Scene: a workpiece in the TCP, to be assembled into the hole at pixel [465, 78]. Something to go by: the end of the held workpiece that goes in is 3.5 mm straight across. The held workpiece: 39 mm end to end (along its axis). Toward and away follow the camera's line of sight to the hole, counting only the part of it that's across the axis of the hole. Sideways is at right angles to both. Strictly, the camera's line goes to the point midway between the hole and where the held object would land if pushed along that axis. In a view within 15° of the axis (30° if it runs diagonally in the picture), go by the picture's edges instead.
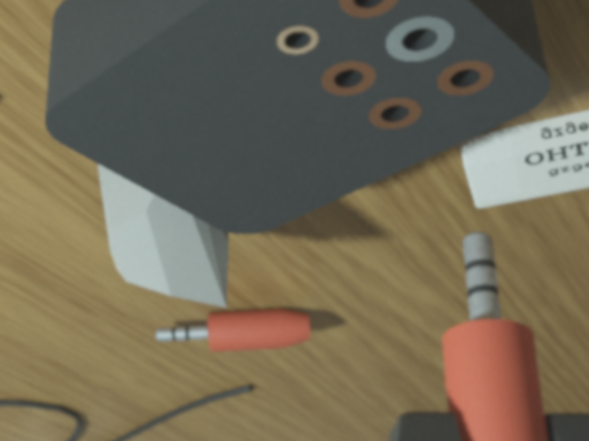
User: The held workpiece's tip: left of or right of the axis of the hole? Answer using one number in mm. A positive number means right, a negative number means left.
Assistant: -2
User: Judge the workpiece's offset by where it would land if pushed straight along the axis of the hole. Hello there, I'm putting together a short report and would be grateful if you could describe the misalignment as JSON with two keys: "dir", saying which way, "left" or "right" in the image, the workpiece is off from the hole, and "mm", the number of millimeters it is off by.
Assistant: {"dir": "left", "mm": 2}
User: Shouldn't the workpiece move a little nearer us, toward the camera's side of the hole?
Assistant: No
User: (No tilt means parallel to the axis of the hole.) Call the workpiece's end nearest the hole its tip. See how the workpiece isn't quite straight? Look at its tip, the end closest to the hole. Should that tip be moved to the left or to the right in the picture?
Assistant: Left
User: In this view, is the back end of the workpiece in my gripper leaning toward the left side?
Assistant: Yes
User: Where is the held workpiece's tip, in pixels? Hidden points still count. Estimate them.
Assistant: [477, 236]
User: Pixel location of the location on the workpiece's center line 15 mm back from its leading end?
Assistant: [488, 345]
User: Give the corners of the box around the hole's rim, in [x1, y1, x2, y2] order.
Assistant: [450, 68, 480, 87]
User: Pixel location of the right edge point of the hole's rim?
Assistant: [480, 75]
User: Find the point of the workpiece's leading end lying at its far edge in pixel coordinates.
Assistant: [478, 241]
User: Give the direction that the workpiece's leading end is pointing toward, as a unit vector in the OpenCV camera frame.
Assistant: [0.09, -0.87, 0.48]
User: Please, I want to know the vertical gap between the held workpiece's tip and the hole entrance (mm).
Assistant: 29
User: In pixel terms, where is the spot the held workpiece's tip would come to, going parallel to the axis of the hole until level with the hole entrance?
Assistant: [446, 56]
